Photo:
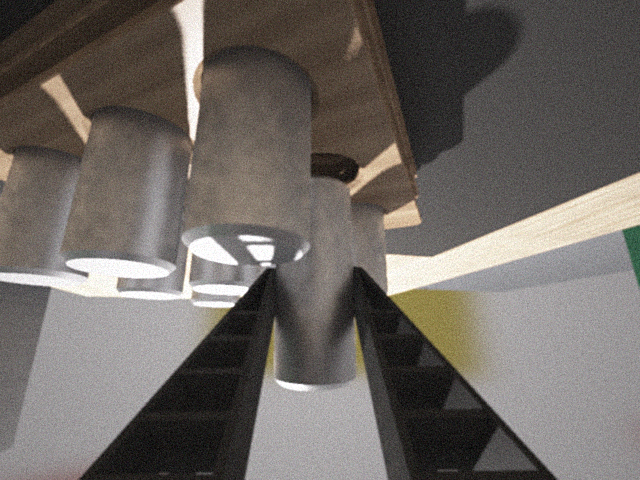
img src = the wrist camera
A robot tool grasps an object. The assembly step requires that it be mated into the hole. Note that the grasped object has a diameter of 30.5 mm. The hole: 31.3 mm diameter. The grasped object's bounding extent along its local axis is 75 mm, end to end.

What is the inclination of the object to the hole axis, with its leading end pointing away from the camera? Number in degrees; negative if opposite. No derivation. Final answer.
-4.9
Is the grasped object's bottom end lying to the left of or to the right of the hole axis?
left
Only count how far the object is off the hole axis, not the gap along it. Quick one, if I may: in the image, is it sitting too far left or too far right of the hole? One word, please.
left
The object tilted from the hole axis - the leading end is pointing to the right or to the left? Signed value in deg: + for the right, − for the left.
-0.7
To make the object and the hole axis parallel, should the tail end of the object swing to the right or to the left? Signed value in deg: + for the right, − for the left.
-0.7
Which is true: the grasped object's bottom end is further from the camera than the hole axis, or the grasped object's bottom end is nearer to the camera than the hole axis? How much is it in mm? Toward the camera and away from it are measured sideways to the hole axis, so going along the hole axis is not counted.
further, 0.4 mm
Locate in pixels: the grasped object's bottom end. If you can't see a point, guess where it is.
[313, 188]
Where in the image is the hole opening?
[322, 176]
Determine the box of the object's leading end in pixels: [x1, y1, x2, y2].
[282, 175, 345, 199]
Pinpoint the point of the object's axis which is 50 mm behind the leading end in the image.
[314, 310]
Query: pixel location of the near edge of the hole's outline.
[323, 155]
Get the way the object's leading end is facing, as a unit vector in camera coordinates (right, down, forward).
[-0.01, -0.98, 0.20]
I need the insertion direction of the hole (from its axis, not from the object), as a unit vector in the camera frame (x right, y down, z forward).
[0.00, -0.96, 0.28]
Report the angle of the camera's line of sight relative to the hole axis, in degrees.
60.6 deg
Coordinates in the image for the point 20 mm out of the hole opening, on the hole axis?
[322, 221]
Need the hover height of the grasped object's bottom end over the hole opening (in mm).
5.3 mm
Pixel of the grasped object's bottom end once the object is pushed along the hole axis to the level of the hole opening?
[313, 177]
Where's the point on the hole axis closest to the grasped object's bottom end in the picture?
[322, 188]
